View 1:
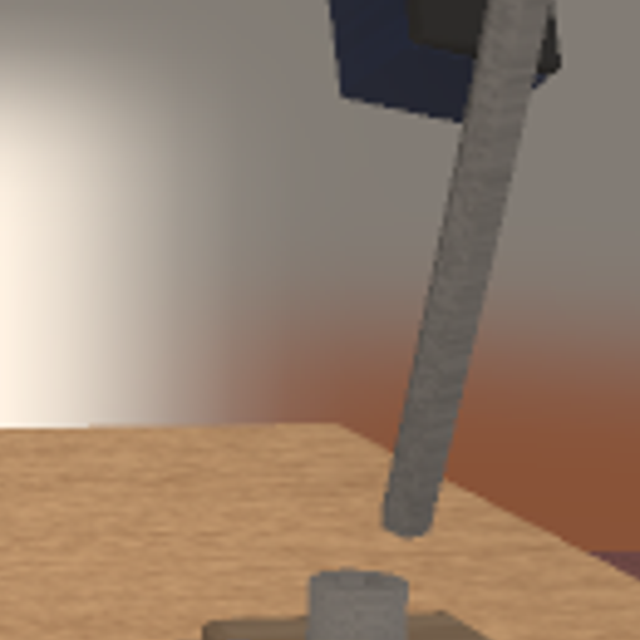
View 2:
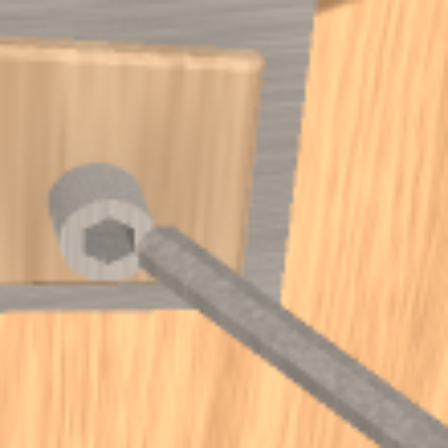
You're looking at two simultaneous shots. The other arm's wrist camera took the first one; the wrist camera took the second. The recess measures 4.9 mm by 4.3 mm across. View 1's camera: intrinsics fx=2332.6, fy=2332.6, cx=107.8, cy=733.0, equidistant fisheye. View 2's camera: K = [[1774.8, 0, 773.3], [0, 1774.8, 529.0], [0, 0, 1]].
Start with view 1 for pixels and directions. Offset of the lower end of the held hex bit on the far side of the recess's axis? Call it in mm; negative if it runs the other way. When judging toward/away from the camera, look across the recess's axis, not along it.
-1.5

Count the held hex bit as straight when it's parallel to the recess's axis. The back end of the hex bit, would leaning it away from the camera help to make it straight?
Yes

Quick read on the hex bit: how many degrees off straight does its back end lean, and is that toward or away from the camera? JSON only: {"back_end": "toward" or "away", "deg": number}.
{"back_end": "toward", "deg": 29}

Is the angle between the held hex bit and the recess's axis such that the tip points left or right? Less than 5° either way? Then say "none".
Left

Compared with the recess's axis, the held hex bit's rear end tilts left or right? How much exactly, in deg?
Right, 8°

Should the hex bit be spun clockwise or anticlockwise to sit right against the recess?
clockwise

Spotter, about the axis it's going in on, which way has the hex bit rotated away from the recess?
Counterclockwise

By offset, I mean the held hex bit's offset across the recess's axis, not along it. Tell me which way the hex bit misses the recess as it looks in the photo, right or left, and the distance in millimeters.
Right, 3.6 millimeters
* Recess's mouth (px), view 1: (358, 580)
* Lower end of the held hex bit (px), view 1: (404, 524)
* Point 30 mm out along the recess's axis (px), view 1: (372, 222)
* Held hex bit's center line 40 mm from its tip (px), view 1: (496, 109)
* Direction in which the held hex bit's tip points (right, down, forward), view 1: [-0.09, 0.69, 0.72]
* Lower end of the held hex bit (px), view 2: (154, 244)
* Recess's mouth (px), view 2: (109, 241)
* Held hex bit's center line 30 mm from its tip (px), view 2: (401, 427)
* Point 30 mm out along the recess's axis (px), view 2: (176, 443)
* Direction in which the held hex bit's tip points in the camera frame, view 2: [-0.78, -0.55, 0.29]
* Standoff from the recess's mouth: 5.3 mm
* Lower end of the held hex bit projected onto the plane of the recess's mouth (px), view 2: (142, 213)
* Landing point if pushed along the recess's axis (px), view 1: (401, 586)
